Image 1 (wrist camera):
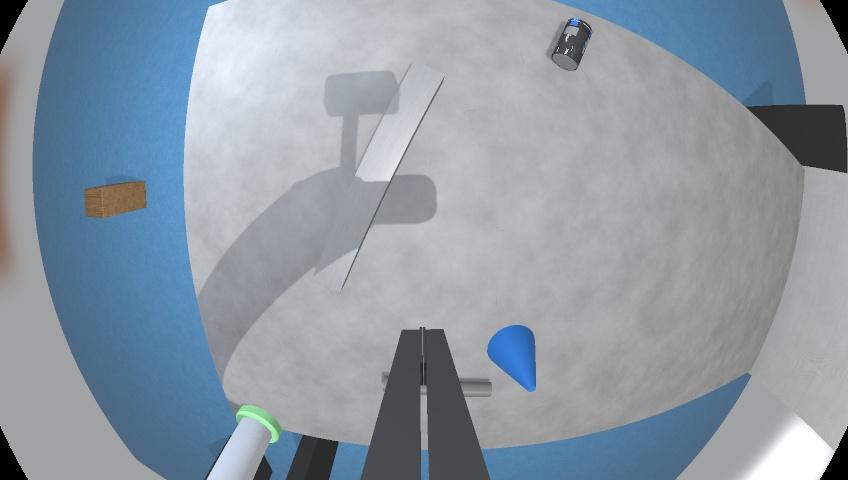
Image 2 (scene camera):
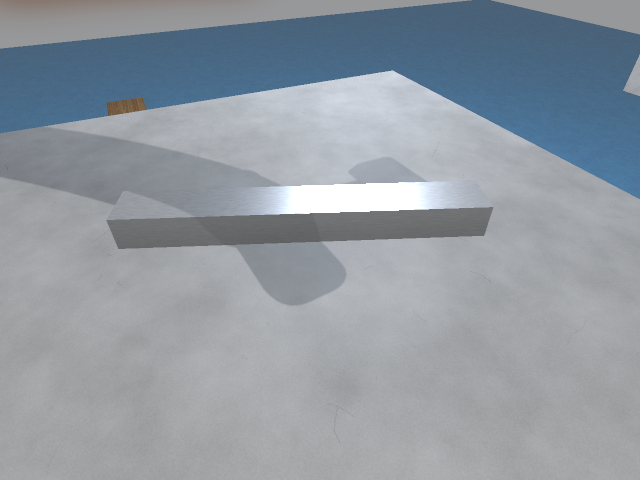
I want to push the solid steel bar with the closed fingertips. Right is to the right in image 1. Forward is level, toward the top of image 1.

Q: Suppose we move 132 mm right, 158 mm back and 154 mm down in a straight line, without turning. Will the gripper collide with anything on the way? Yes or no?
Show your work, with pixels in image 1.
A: Path of the gripper's tip: (422, 339) to (531, 371)
Height above the table: 208 mm to 54 mm
After 226 mm, a finger hits the plastic cone at (530, 374).
Answer: Yes
